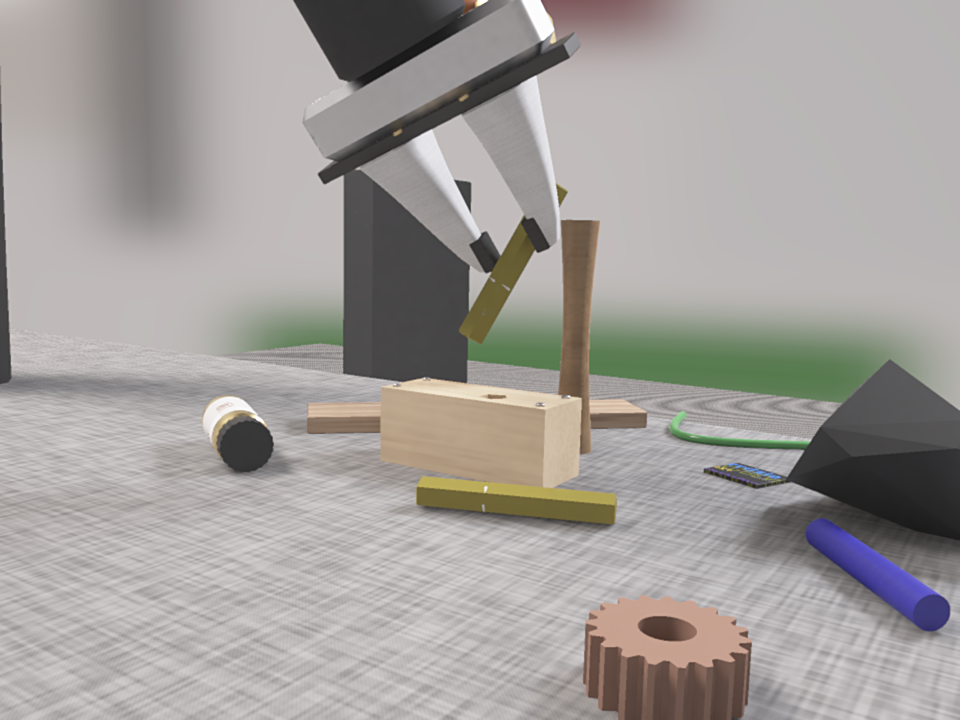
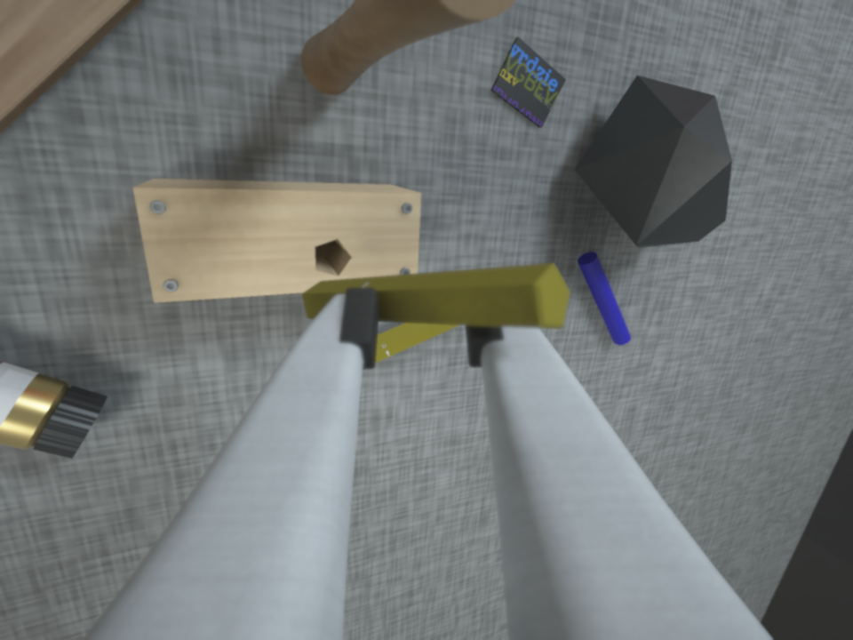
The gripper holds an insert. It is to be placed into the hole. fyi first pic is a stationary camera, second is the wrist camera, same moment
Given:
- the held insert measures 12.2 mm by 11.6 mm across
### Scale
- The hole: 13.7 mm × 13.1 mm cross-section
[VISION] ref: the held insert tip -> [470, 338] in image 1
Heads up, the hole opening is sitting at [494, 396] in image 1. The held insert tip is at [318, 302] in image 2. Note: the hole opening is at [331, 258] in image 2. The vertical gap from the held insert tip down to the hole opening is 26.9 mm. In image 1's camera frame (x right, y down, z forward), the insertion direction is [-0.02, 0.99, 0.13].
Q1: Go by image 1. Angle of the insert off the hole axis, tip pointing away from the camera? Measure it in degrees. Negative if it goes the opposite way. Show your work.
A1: If it were straight, the insert would be seen about 84° from end-on
It's seen about 85° from end-on
Its rear end leans 85 - 84 = 1° away from the camera, so its tip points toward the camera
Answer: -1
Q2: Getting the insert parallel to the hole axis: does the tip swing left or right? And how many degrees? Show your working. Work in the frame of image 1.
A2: Tip at [470, 338]
50 mm back along its center line: [525, 241]
If it were straight, that would be at [472, 226]
The difference has a component of 52.6 px right
At about 2.23 px/mm, that's 52.6 / 2.23 = 23.6 mm
Its rear end leans asin(23.6 / 50) = 28° that way, so its tip points left
Answer: right, 28 degrees
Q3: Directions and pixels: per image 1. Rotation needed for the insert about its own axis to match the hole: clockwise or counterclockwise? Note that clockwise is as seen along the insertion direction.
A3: clockwise
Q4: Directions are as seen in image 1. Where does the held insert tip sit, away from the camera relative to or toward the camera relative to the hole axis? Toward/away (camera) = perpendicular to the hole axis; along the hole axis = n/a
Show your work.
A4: Image 1: tip at [470, 338], hole at [494, 396]
Image 2: tip at [318, 302], hole at [331, 258]
Let g be the gap along the axis, d the offset away from image 1's camera, and s the offset to the right in image 1
s ≈ -11.5 mm
In image 1 it looks 26.3 mm out along the axis: 0.98 g + 0.17 d = 26.3
In image 2 it looks 7.7 mm out along the axis: 0.29 g - 0.95 d + 0.08 s = 7.7
Solving: g = 27.0 mm, d = -0.8 mm
Answer: toward
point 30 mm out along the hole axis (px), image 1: [495, 331]
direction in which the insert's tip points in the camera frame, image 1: [-0.49, 0.86, 0.10]
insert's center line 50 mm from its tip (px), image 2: [437, 300]
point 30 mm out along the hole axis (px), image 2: [350, 280]
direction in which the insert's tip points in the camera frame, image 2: [-0.71, -0.01, 0.70]
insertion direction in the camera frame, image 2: [-0.39, -0.34, 0.86]
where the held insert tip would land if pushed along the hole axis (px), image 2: [306, 278]
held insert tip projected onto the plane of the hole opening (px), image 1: [468, 396]
